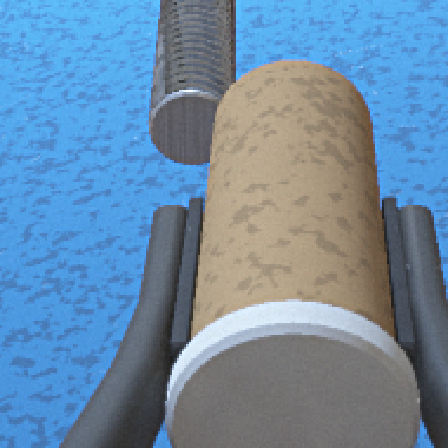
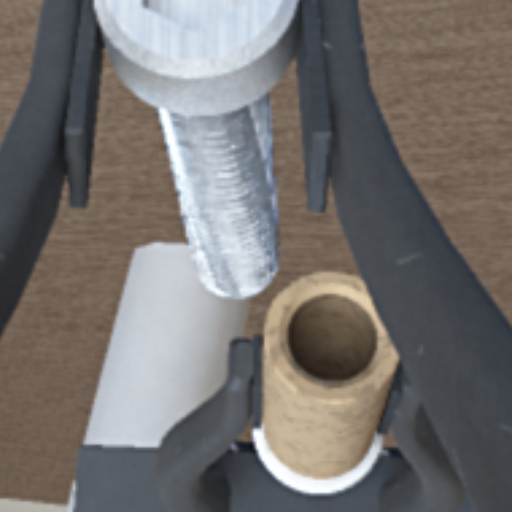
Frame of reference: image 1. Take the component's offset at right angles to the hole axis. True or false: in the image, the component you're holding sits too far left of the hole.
True
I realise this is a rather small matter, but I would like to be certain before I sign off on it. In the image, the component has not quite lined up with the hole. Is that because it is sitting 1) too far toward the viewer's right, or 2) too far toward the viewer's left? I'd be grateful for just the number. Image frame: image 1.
2
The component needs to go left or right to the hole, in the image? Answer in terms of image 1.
Right
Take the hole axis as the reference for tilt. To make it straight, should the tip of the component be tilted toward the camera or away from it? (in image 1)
The tip should be tilted 2° toward the camera.
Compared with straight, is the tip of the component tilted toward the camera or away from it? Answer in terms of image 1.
The tip is tilted 2° away from the camera.
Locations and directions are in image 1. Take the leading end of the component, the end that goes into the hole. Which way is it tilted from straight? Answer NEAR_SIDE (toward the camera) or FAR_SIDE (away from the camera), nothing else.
FAR_SIDE
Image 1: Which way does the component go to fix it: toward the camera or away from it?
Toward the camera, 7.8 mm.
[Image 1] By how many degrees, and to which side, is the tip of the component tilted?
2° to the right
